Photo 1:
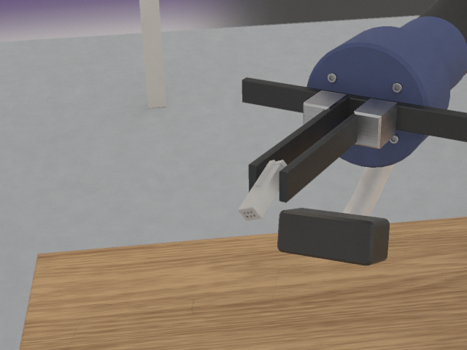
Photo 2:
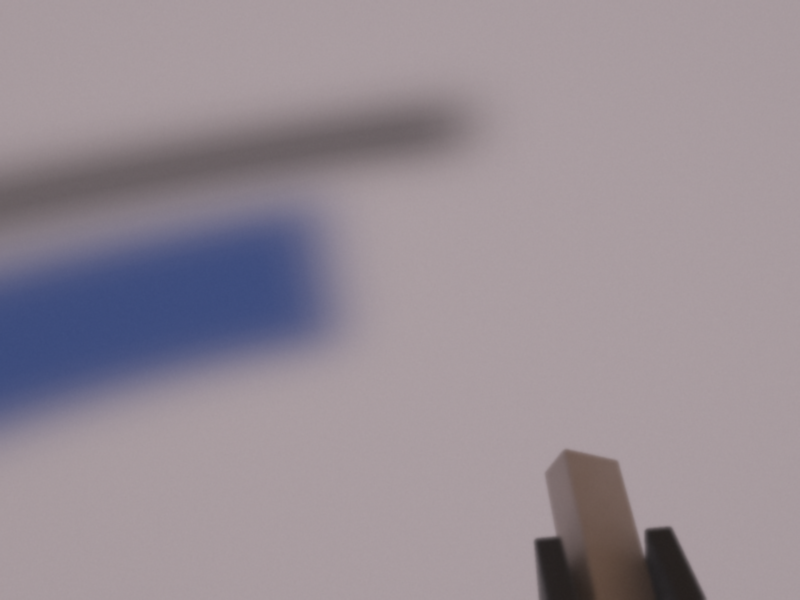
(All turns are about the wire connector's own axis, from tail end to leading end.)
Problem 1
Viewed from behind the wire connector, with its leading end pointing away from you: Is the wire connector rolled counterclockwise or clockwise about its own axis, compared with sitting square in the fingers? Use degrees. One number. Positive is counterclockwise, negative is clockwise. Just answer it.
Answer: -28
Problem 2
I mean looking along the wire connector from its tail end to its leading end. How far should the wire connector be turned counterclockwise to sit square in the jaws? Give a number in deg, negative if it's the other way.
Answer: 28
